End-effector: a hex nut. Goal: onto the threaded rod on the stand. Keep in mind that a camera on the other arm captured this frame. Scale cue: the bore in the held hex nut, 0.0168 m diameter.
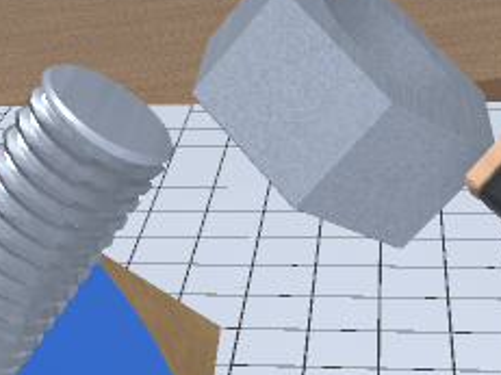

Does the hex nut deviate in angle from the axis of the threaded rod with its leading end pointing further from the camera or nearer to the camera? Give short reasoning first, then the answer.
Leading end at (300, 142)
10 mm back along its center line: (365, 70)
If it were straight, that would be at (359, 64)
The difference has a component of 1.1 px nearer to the camera
At about 2.59 px/mm, that's 1.1 / 2.59 = 0.4 mm
Its tail end leans asin(0.4 / 10) = 2° that way, so its leading end points further from the camera
Final answer: Further
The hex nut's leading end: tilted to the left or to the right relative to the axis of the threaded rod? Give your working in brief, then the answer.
Leading end at (300, 142)
10 mm back along its center line: (365, 70)
If it were straight, that would be at (359, 64)
The difference has a component of 7.6 px to the right
At about 10.26 px/mm, that's 7.6 / 10.26 = 0.7 mm
Its tail end leans asin(0.7 / 10) = 4° that way, so its leading end points to the left
Final answer: Left
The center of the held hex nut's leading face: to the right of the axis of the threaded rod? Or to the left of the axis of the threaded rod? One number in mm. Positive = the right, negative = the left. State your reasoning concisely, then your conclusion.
Leading end at (300, 142), threaded rod at (111, 109)
Gap along the axis ≈ 8.0 mm
Pushed straight on, it lands at (255, 201)
Its miss has a component of 170.3 px to the right
Scale that way ≈ 9.81 px/mm
Offset = 170.3 / 9.81 = 17.4 mm
Final answer: 17.4
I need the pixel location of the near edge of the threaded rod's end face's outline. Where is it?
(91, 129)
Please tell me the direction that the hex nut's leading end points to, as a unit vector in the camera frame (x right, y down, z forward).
[-0.59, 0.68, 0.43]
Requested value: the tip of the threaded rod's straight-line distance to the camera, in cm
13.0 cm
